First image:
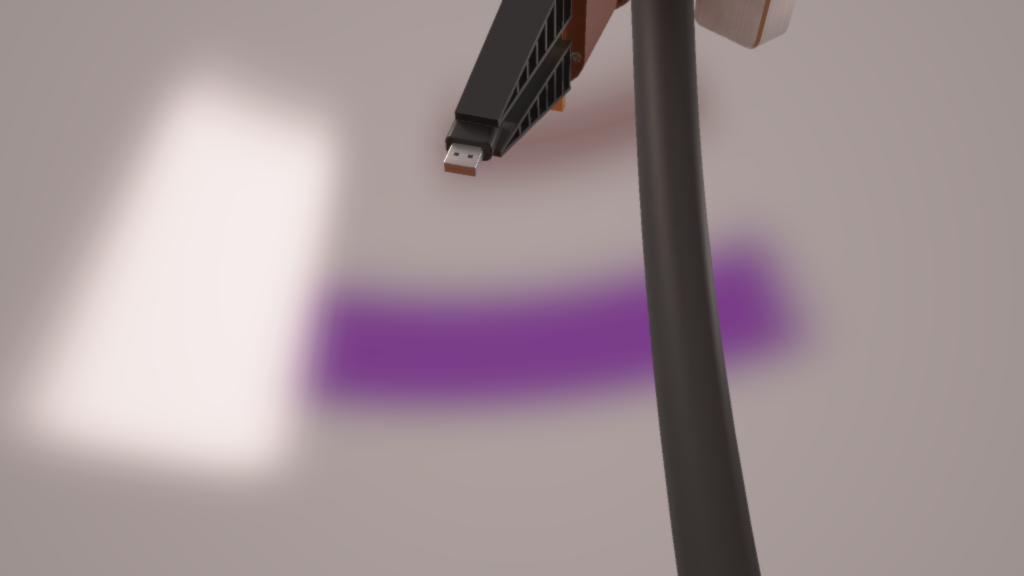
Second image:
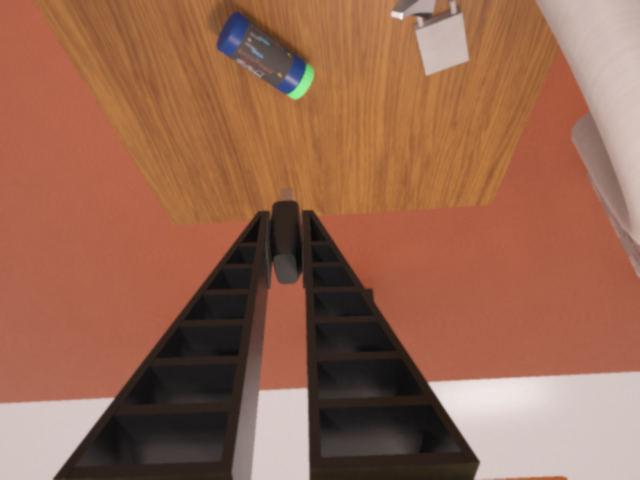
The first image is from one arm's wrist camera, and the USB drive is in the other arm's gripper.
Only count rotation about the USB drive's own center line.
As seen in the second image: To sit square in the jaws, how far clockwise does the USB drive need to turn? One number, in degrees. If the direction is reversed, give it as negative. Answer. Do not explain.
4
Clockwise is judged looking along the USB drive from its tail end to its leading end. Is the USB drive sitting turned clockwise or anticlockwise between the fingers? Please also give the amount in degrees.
4 deg anticlockwise
